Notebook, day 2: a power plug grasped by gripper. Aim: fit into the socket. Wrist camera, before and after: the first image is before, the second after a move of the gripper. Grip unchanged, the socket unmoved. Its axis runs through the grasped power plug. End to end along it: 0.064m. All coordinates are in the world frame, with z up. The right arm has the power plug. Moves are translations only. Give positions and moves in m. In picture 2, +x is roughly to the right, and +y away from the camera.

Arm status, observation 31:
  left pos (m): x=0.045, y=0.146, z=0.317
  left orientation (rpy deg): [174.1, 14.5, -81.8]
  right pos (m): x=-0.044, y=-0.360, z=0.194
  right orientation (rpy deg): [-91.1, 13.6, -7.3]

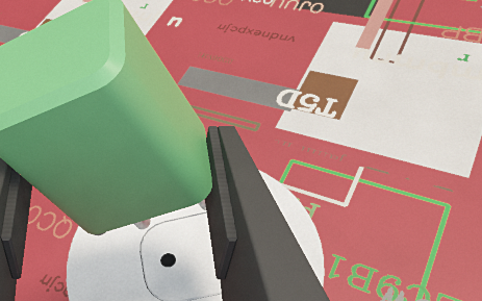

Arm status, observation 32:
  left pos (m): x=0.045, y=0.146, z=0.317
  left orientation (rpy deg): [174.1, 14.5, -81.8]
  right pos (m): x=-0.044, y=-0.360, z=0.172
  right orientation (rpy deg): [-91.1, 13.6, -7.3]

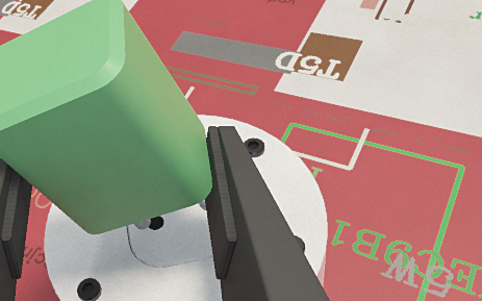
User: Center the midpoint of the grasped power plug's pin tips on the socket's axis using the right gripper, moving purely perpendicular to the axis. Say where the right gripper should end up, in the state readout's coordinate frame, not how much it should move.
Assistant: x=-0.041, y=-0.358, z=0.172
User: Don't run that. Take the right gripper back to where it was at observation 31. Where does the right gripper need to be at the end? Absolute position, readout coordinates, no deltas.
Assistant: x=-0.044, y=-0.360, z=0.194
